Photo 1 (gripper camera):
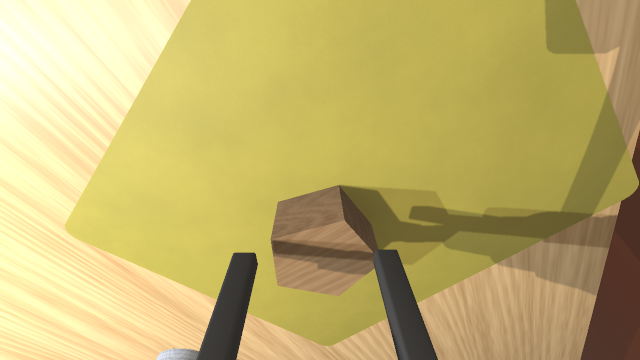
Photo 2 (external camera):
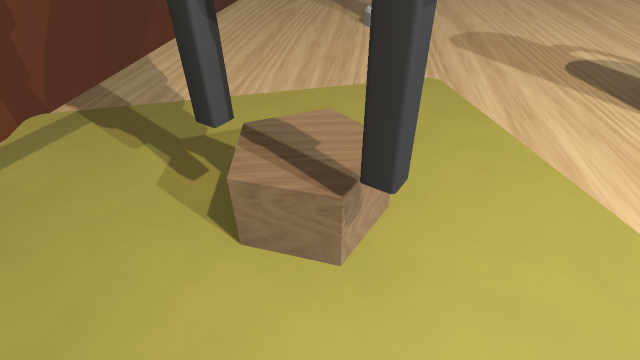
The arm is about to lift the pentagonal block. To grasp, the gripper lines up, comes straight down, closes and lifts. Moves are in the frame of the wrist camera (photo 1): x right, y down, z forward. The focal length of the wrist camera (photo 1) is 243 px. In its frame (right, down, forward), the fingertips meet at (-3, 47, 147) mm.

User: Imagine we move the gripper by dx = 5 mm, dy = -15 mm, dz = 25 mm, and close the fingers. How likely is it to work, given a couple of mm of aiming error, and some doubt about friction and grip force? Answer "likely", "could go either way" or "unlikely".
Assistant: could go either way

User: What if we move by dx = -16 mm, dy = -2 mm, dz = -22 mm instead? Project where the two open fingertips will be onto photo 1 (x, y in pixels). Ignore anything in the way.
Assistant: (213, 269) and (351, 266)

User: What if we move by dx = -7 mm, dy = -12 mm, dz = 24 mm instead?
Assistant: (256, 230) and (356, 229)
